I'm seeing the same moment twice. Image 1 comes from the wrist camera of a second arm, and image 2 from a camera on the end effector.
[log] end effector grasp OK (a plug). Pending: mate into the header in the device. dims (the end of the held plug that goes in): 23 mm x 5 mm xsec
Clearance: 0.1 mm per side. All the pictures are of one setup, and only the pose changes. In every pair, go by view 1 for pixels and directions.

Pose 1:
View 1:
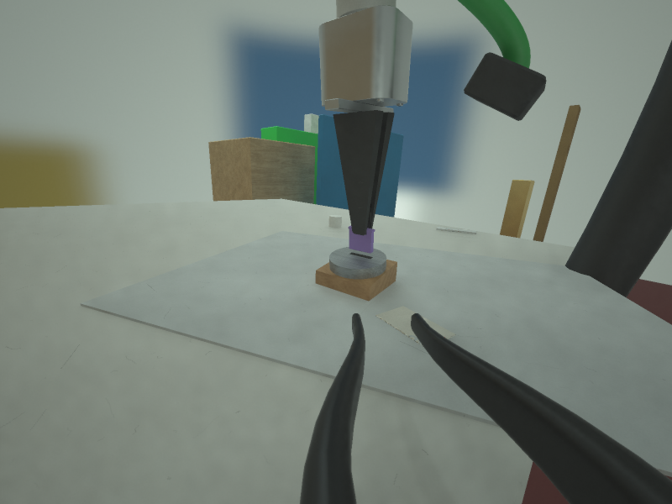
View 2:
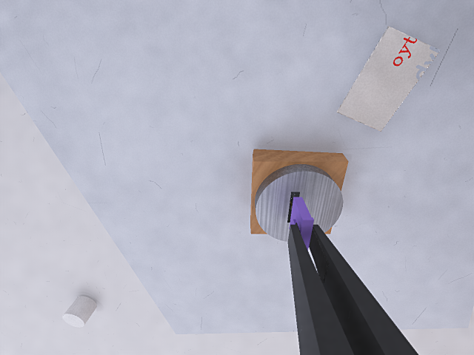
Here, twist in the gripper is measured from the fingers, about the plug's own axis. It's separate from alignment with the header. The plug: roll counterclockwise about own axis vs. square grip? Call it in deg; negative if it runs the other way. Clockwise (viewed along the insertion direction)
0
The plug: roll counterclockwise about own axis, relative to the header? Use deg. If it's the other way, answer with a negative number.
0
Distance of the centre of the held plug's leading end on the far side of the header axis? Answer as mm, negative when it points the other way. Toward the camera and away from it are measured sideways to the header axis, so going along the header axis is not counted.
0

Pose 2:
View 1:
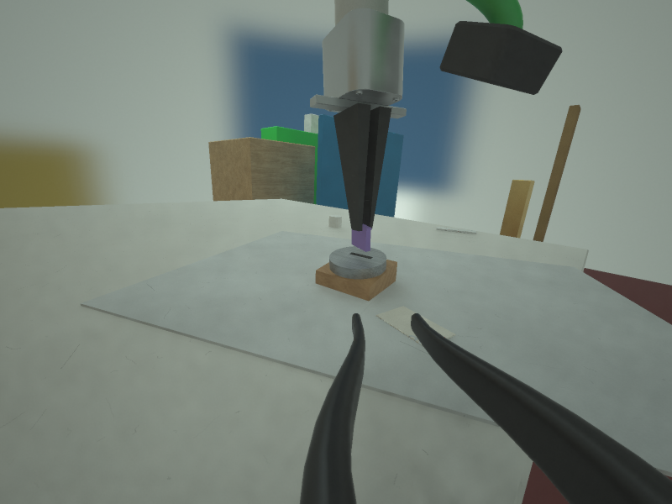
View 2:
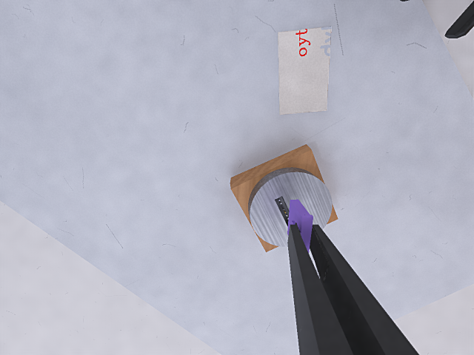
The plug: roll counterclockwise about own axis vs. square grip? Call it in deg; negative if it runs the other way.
0
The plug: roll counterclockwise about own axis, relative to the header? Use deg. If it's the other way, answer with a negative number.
-26
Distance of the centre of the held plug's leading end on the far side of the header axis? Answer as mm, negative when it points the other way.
-2
